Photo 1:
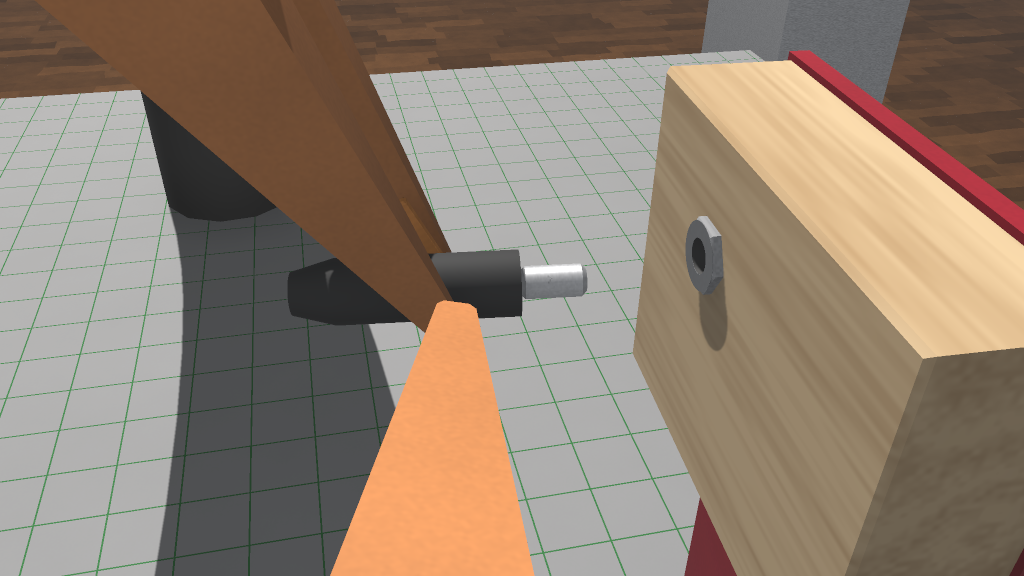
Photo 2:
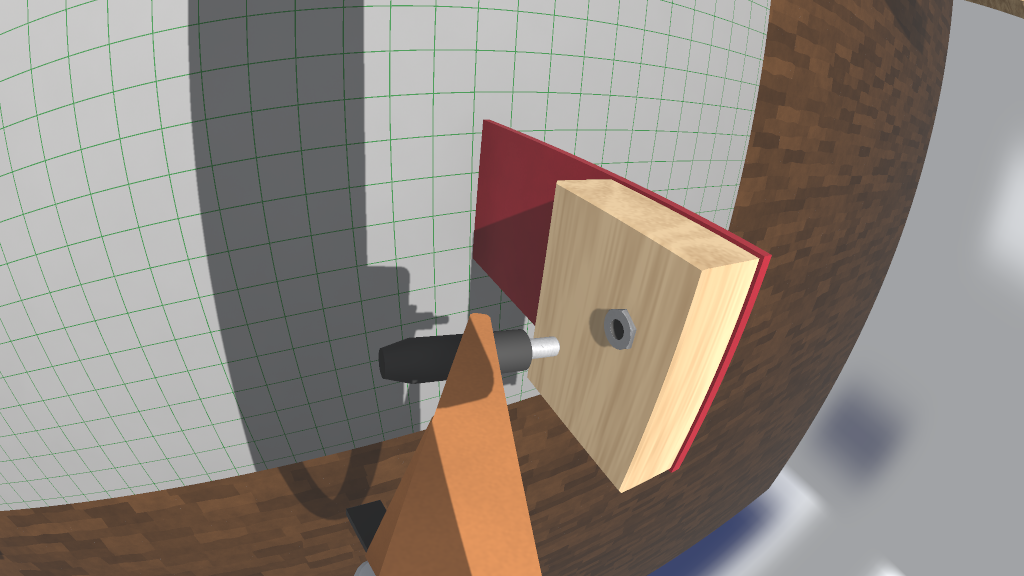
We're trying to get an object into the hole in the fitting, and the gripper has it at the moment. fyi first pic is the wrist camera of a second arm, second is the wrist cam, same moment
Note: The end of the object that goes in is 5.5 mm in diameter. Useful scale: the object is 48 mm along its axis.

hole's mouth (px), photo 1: (698, 255)
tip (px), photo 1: (585, 279)
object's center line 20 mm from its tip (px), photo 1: (465, 285)
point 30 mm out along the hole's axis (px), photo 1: (526, 270)
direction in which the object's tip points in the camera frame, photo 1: [1.00, -0.05, 0.05]
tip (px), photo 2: (556, 345)
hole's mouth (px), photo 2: (617, 329)
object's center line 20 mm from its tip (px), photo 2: (491, 353)
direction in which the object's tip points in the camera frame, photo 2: [0.88, -0.03, 0.47]
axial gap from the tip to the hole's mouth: 20.2 mm
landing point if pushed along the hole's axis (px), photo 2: (612, 331)
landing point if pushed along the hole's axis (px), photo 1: (701, 269)
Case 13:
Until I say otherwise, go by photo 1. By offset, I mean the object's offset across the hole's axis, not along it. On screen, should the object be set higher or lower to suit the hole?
higher
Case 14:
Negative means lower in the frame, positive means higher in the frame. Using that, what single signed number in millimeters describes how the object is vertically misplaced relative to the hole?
-2.3 mm
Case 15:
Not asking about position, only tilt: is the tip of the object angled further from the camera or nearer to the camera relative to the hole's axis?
nearer
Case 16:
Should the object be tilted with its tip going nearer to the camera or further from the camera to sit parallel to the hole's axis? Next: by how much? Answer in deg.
6° further
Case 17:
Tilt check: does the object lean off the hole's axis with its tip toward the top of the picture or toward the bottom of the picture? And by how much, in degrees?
2° down
